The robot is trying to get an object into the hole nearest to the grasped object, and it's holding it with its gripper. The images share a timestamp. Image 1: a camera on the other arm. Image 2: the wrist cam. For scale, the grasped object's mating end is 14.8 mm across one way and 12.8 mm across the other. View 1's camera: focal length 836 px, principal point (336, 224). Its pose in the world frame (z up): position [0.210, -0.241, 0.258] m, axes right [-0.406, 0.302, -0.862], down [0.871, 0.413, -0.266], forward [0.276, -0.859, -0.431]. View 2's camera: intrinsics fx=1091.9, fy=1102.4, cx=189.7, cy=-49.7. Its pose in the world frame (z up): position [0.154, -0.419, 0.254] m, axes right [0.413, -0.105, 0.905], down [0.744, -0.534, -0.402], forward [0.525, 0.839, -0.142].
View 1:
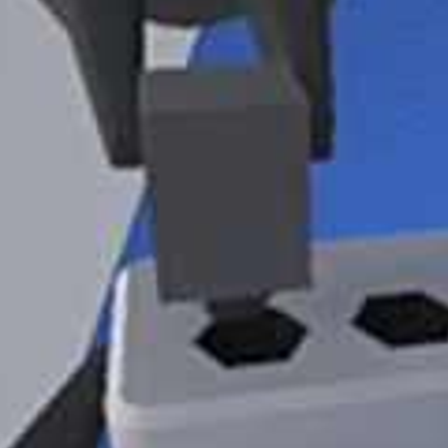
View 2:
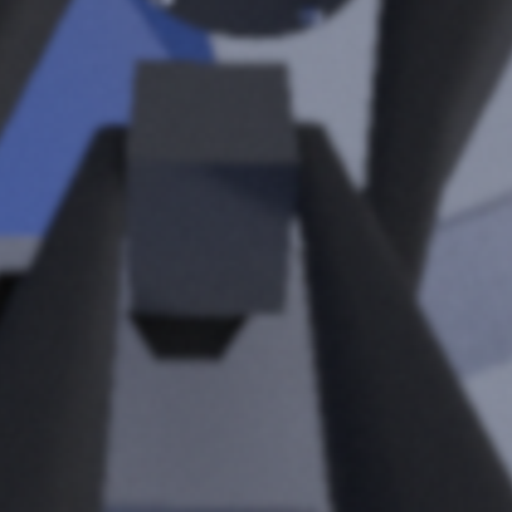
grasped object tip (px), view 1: (234, 302)
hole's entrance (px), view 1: (252, 335)
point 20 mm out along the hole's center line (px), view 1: (243, 191)
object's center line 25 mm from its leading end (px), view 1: (220, 110)
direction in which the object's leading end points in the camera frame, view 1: [0.00, 0.90, 0.44]
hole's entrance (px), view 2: (188, 315)
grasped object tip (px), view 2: (205, 291)
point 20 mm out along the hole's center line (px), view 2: (191, 195)
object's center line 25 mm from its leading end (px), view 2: (211, 129)
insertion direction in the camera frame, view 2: [-0.02, 0.84, 0.53]
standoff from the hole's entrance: 5.0 mm
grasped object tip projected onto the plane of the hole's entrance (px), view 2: (204, 318)
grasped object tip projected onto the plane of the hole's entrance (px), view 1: (236, 335)

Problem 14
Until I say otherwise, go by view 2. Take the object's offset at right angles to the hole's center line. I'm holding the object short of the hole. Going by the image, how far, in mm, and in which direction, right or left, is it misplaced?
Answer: 2.0 mm, right

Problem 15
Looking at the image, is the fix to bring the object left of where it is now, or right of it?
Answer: The fix is to bring it left.

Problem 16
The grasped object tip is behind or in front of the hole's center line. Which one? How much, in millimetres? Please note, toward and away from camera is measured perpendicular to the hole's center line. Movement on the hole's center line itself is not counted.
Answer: in front, 0.4 mm

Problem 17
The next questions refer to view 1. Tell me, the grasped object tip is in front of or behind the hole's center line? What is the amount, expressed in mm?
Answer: behind, 0.3 mm
